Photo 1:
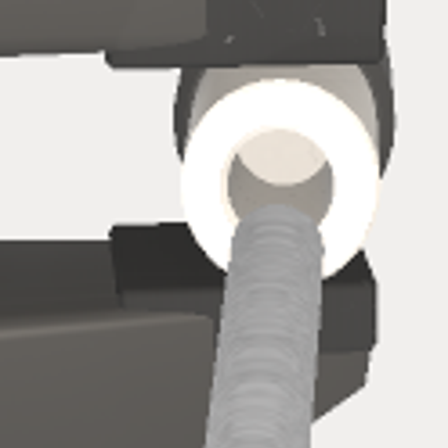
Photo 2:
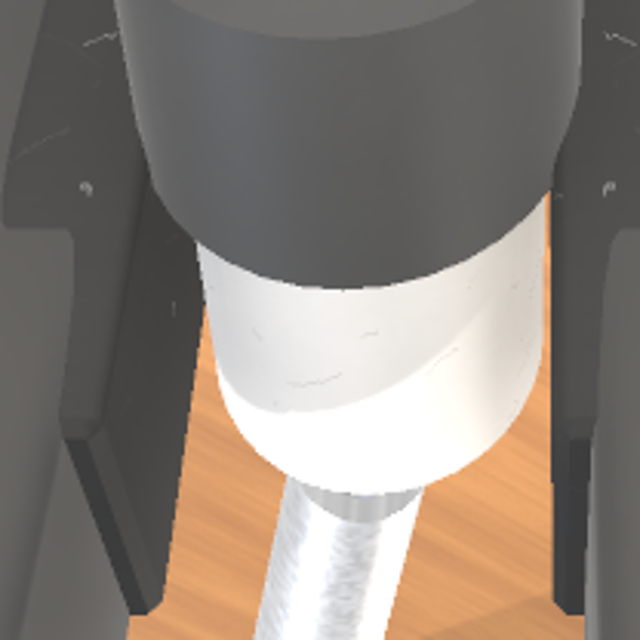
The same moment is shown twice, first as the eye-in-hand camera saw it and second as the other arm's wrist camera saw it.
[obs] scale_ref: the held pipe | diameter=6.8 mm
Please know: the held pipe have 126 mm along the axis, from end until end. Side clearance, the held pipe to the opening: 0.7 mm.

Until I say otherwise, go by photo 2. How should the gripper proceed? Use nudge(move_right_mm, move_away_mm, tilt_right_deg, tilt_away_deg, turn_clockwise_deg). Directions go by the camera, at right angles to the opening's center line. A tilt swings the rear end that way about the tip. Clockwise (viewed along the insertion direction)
nudge(1.4, -0.2, 11, 0, 0)

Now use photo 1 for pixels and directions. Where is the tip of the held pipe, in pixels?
(277, 249)

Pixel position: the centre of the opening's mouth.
(280, 188)

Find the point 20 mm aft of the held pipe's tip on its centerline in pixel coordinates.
(262, 403)

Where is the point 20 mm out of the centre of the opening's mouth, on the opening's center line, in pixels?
(275, 278)

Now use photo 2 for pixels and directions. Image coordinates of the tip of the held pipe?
(361, 454)

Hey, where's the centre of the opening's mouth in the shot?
(381, 338)

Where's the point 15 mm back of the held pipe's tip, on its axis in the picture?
(322, 617)

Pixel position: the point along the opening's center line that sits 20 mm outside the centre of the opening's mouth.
(398, 563)

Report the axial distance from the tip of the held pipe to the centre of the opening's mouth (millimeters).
9.6 mm

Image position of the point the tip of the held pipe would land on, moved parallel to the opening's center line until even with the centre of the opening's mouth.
(350, 339)

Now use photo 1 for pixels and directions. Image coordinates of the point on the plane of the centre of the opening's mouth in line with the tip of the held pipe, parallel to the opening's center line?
(279, 208)

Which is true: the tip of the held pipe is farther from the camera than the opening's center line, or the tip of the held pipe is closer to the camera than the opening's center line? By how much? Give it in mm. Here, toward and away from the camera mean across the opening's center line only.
Farther, 1.4 mm

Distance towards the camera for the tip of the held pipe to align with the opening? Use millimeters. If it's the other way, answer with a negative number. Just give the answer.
1.4

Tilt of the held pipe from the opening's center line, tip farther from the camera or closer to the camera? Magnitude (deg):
Closer, 11 degrees

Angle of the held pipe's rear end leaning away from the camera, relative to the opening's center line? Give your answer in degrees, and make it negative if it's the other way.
11
